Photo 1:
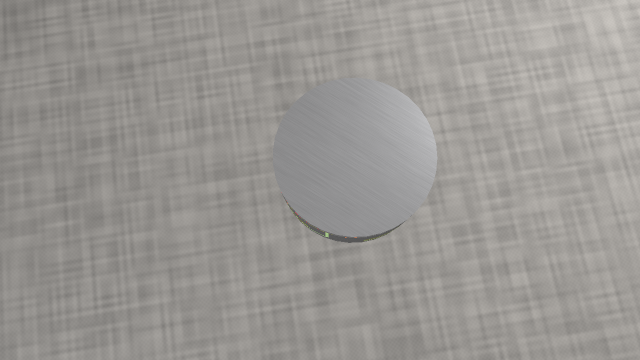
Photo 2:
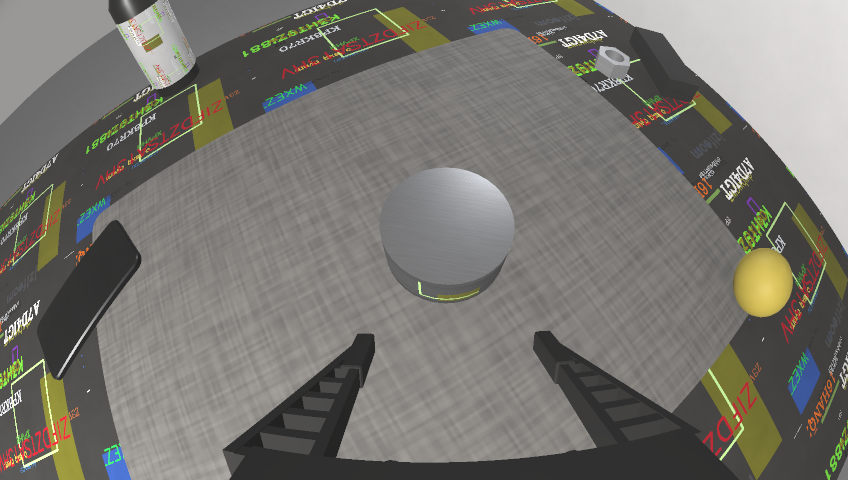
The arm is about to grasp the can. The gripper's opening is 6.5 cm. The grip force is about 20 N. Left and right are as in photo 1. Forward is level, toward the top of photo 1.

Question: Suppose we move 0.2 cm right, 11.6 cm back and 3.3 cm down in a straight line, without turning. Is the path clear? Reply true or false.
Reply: true
